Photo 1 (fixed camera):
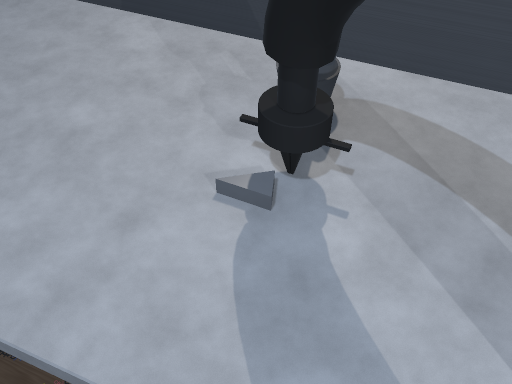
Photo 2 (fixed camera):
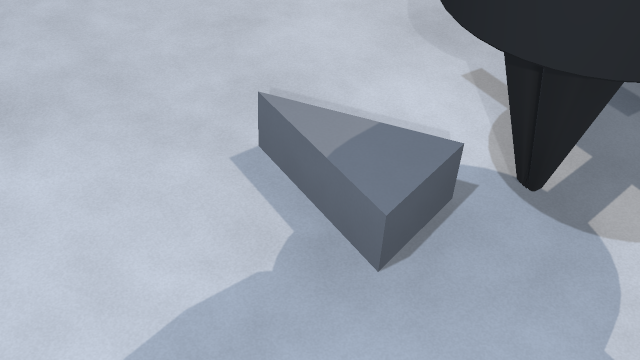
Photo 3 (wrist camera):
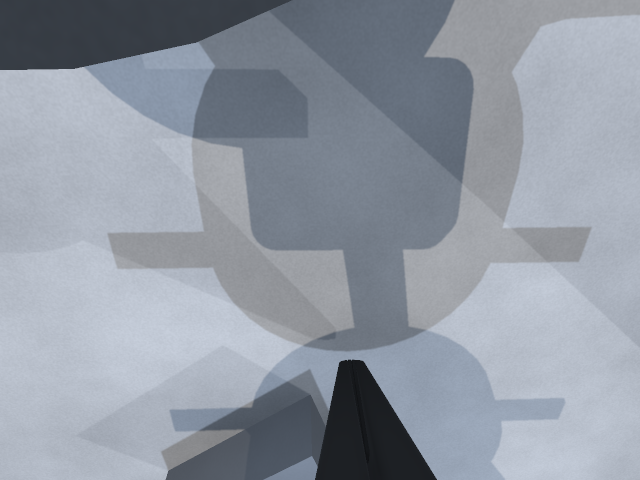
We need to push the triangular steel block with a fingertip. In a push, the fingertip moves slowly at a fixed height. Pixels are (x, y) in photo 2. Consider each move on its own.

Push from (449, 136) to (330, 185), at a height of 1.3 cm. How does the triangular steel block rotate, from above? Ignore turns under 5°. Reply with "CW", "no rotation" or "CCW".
CW

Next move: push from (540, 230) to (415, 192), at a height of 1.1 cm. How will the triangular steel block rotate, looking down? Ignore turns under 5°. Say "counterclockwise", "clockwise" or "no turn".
no turn

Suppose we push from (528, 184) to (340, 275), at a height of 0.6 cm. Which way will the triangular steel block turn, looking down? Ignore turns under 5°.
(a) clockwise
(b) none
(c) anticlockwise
a
